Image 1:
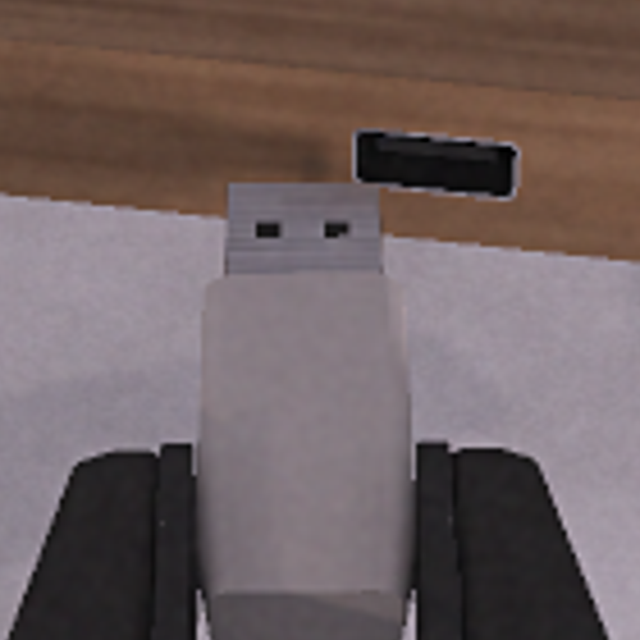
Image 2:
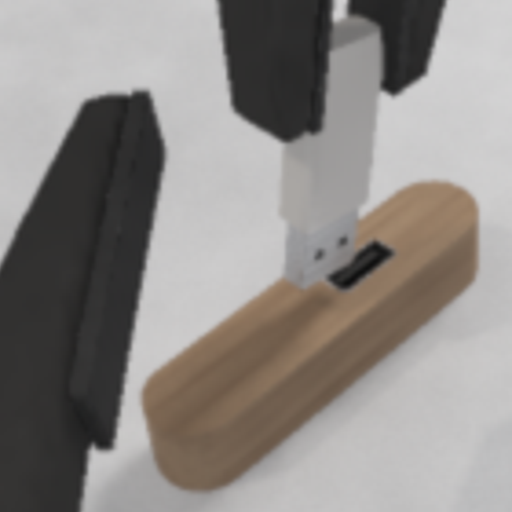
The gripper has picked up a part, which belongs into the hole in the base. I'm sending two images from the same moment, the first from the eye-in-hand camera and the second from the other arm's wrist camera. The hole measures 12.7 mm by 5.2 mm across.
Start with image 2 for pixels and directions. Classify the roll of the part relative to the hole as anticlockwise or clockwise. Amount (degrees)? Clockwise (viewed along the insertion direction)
0.0 degrees
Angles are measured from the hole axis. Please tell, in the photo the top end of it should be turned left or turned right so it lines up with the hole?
left
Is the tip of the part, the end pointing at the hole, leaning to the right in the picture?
No
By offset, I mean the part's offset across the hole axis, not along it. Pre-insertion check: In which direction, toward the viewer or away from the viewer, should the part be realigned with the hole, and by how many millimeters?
Away from the viewer, 6.8 mm
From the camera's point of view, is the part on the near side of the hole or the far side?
The near side.
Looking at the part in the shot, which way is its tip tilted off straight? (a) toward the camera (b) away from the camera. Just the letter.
a
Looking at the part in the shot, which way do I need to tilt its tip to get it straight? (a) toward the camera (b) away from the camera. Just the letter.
b
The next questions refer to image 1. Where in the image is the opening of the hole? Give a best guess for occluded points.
[435, 164]
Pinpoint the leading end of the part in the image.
[303, 203]
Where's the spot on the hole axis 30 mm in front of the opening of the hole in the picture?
[380, 427]
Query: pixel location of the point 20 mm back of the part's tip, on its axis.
[304, 381]
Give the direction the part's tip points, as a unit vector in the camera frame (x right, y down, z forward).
[0.00, -0.74, 0.67]
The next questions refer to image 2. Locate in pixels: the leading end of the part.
[318, 270]
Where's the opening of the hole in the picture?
[360, 265]
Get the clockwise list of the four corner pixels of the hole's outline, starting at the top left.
[322, 278], [374, 239], [397, 252], [345, 292]
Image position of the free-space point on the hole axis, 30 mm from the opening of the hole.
[351, 123]
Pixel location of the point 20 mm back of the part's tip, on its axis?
[327, 165]
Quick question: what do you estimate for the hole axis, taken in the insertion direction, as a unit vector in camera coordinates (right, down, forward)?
[-0.01, 0.79, 0.61]
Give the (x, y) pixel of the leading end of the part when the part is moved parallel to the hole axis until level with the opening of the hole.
[321, 297]
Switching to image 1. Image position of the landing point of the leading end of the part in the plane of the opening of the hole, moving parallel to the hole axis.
[316, 154]
